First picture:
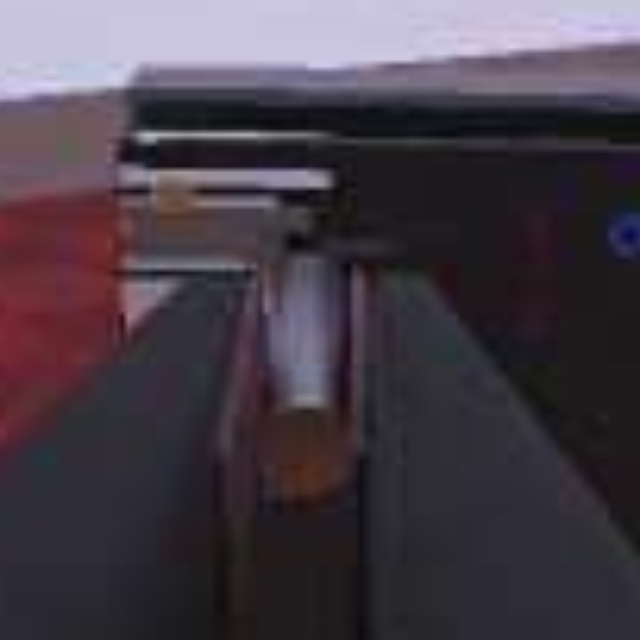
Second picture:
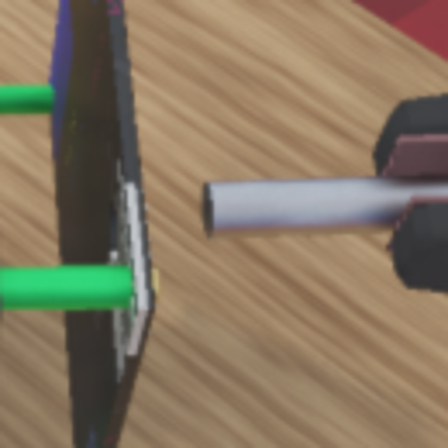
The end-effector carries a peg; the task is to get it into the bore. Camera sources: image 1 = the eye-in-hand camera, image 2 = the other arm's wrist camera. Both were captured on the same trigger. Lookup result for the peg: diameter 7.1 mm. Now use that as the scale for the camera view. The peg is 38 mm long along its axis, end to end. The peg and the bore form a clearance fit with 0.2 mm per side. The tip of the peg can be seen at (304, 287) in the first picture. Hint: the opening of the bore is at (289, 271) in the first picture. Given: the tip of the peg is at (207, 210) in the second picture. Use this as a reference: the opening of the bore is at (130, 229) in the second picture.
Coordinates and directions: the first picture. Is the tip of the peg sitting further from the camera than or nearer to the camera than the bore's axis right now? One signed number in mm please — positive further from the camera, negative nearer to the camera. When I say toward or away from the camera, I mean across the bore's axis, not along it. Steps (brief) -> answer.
The first picture: tip at (304, 287), bore at (289, 271)
The second picture: tip at (207, 210), bore at (130, 229)
Let g be the gap along the axis, d the offset away from the first picture's camera, and s the offset to the right in the first picture
s ≈ 1.6 mm
In the first picture it looks 1.2 mm out along the axis: 0.29 g + 0.96 d - 0.02 s = 1.2
In the second picture it looks 9.5 mm out along the axis: 0.99 g - 0.11 d - 0.08 s = 9.5
Solving: g = 9.5 mm, d = -1.6 mm
So: -1.6
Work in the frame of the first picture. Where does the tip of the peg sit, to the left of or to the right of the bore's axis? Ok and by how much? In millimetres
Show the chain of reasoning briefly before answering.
Tip at (304, 287), bore at (289, 271)
Gap along the axis ≈ 9.6 mm
Pushed straight in, it lands at (307, 258)
Its miss has a component of 15.8 px to the right
Scale that way ≈ 9.97 px/mm
Offset = 15.8 / 9.97 = 1.6 mm
So: Right, 1.6 mm
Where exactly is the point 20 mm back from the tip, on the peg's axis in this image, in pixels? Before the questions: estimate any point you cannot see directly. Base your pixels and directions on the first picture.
(305, 363)
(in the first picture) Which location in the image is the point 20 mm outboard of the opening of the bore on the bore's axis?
(281, 336)
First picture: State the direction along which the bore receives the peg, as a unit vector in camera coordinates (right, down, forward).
[0.00, -0.34, 0.94]
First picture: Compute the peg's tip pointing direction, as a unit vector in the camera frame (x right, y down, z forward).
[-0.03, -0.36, 0.93]
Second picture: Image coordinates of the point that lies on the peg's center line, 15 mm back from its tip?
(325, 206)
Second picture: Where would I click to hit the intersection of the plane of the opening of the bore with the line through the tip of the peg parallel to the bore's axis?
(130, 211)
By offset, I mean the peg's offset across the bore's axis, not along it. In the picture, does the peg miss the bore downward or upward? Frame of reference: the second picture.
It misses upward in the picture.
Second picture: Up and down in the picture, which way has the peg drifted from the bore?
Up
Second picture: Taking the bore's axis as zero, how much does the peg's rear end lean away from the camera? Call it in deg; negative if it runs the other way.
+2
